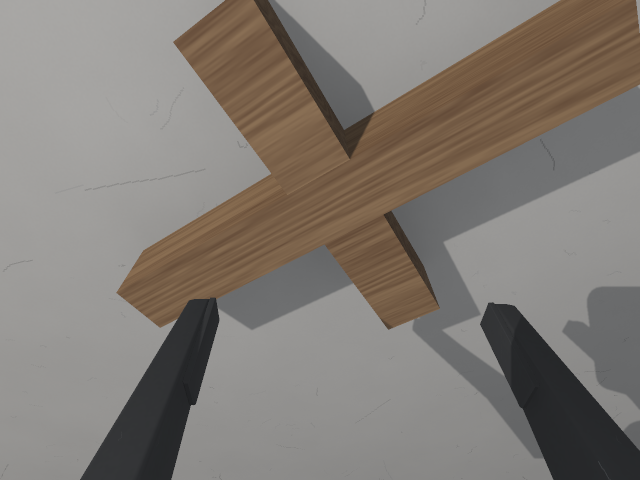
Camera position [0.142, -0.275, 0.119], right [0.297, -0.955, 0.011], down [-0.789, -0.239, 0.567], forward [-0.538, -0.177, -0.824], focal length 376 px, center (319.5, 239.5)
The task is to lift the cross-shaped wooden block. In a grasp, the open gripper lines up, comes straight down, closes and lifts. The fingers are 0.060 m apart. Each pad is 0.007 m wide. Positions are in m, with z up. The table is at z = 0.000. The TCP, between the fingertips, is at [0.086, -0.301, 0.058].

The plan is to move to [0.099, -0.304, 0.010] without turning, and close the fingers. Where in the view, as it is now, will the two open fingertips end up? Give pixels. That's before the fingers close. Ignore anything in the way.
[268, 171] and [459, 176]

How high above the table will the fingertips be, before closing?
0.010 m

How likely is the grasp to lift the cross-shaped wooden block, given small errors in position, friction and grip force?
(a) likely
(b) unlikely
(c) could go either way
a

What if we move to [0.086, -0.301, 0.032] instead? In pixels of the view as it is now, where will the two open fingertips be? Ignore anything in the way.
[238, 240] and [449, 245]

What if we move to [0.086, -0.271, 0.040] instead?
[112, 230] and [353, 236]
